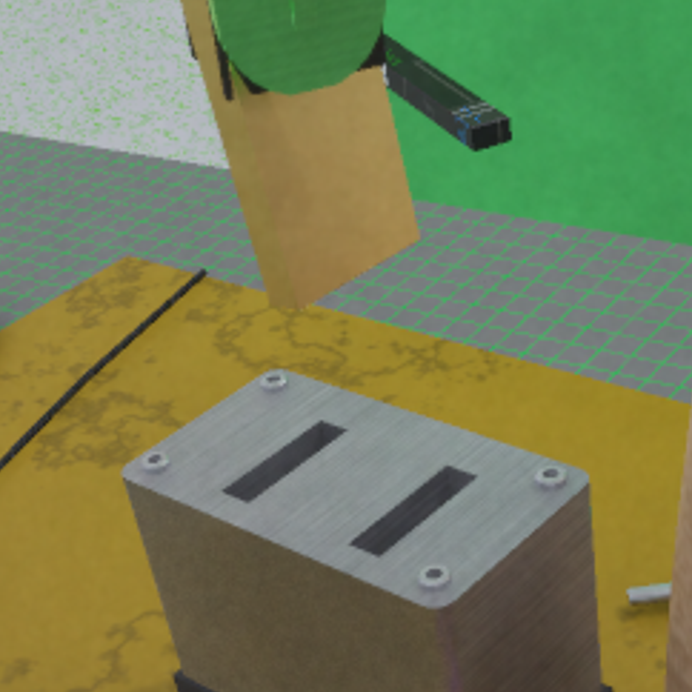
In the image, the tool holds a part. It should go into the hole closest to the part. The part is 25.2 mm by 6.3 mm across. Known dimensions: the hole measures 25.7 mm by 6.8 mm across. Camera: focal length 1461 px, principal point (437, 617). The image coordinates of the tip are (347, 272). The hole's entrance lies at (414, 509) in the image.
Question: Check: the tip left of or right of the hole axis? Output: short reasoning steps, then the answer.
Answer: Tip at (347, 272), hole at (414, 509)
Gap along the axis ≈ 43.8 mm
Pushed straight in, it lands at (388, 515)
Its miss has a component of 26.4 px left
Scale that way ≈ 6.07 px/mm
Offset = 26.4 / 6.07 = 4.3 mm
So: Left

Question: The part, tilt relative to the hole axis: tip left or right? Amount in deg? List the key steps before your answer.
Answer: Tip at (347, 272)
20 mm back along its center line: (311, 136)
If it were straight, that would be at (324, 138)
The difference has a component of 12.1 px left
At about 7.28 px/mm, that's 12.1 / 7.28 = 1.7 mm
Its rear end leans asin(1.7 / 20) = 5° that way, so its tip points right
So: 5° right

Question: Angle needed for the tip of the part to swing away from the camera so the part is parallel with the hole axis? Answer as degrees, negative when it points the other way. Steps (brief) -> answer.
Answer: If it were straight, the part would be seen about 64° from end-on
It's seen about 70° from end-on
Its rear end leans 70 - 64 = 6° farther from the camera, so its tip points closer to the camera
So: +6

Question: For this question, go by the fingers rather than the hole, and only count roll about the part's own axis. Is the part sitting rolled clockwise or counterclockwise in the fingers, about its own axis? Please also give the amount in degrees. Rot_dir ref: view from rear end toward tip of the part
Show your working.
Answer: Across its tip, its midline runs from (284, 309) to (405, 237)
Square in the fingers, that would run from (266, 300) to (426, 244)
So it's rolled about 26° counterclockwise
So: 26° counterclockwise

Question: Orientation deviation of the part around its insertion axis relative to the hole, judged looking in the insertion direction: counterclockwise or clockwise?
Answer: clockwise
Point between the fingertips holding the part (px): (287, 61)
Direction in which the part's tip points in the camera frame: [0.21, 0.80, 0.56]
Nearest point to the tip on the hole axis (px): (376, 266)
